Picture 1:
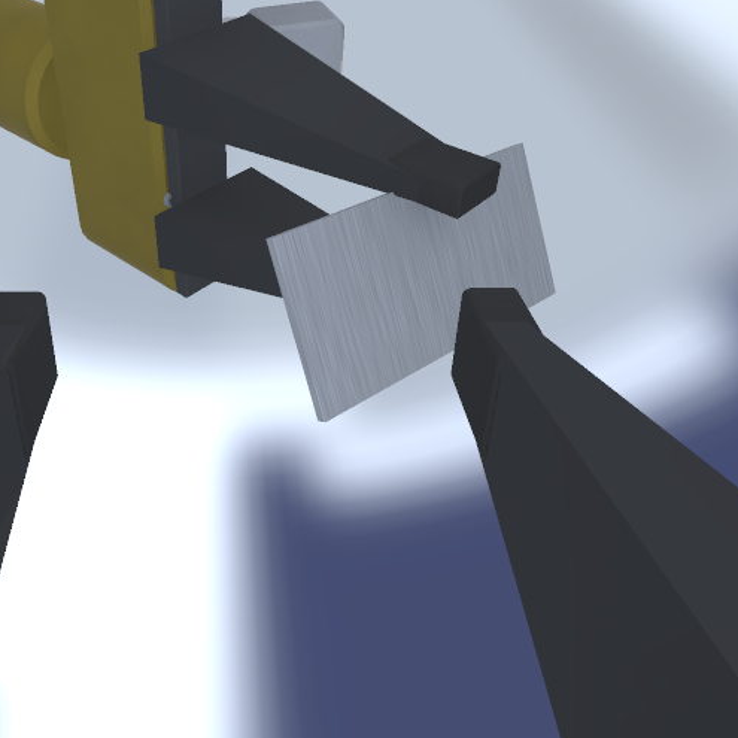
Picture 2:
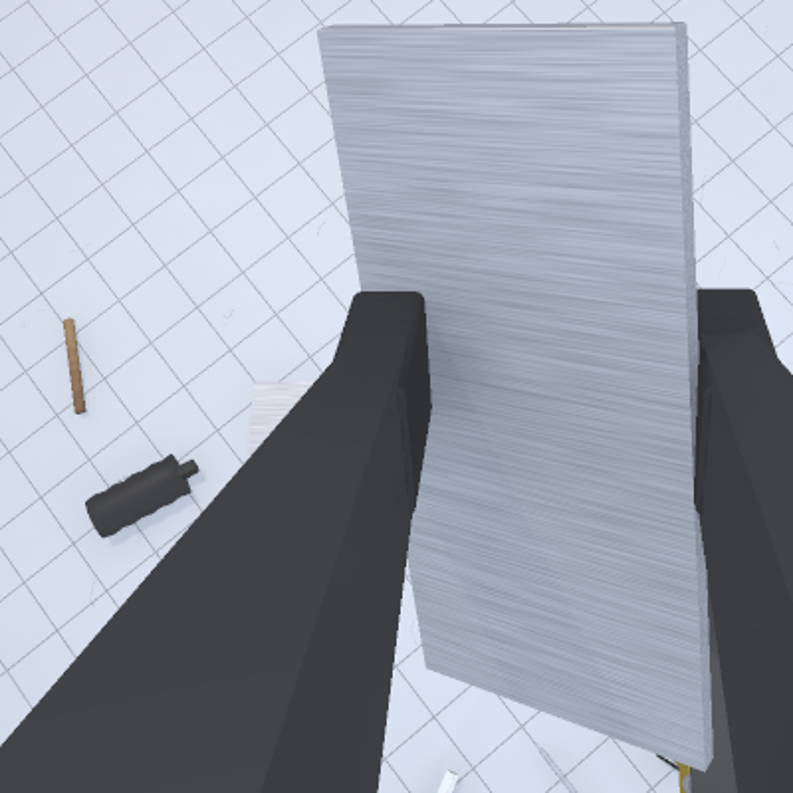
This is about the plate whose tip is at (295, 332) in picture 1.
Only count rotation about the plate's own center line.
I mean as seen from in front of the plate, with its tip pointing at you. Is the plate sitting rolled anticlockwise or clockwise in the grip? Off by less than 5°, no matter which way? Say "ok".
anticlockwise

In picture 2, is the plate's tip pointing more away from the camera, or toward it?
away

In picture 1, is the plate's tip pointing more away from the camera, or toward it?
toward
